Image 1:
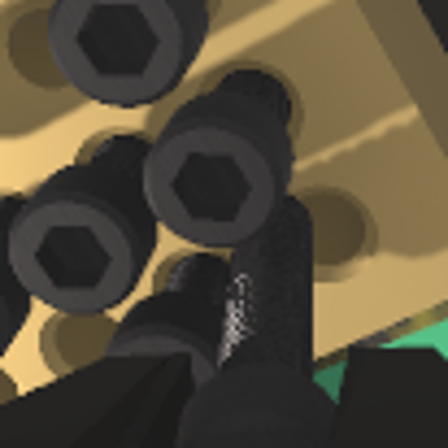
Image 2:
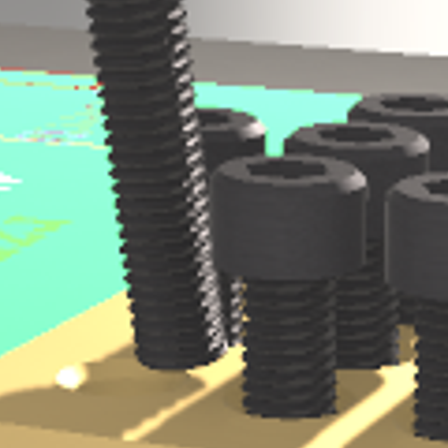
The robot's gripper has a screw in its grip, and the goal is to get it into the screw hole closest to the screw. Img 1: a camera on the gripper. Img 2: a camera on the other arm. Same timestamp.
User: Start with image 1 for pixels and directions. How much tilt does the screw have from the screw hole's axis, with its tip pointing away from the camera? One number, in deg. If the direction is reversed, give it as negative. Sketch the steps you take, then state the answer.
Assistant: Tip at (274, 225)
50 mm back along its center line: (263, 402)
If it were straight, that would be at (209, 401)
The difference has a component of 14.6 px nearer to the camera
At about 7.2 px/mm, that's 14.6 / 7.2 = 2.0 mm
Its tail end leans asin(2.0 / 50) = 2° that way, so its tip points further from the camera
Final answer: +2
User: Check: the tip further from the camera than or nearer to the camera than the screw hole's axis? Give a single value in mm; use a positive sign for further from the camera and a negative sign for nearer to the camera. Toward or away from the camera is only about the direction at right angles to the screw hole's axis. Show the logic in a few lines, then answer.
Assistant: Image 1: tip at (274, 225), screw hole at (324, 235)
Image 2: tip at (182, 355), screw hole at (124, 377)
Let g be the gap along the axis, d the offset away from image 1's camera, and s the offset to the right in image 1
s ≈ -7.6 mm
In image 1 it looks 0.6 mm out along the axis: 0.44 g + 0.9 d + 0.04 s = 0.6
In image 2 it looks 2.6 mm out along the axis: 0.96 g + 0.28 d - 0.08 s = 2.6
Solving: g = 2.1 mm, d = 0.0 mm
Final answer: 0.0
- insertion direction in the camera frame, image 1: [0.13, -0.40, 0.91]
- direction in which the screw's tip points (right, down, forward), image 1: [0.00, -0.40, 0.92]
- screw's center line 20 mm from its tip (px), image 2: (161, 200)
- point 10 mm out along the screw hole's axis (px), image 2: (121, 298)
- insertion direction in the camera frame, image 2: [-0.03, 0.91, 0.41]
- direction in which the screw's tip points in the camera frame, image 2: [0.06, 0.87, 0.49]
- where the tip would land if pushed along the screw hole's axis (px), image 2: (183, 371)
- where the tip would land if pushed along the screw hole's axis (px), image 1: (276, 219)
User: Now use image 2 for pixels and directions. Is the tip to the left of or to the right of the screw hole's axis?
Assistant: right
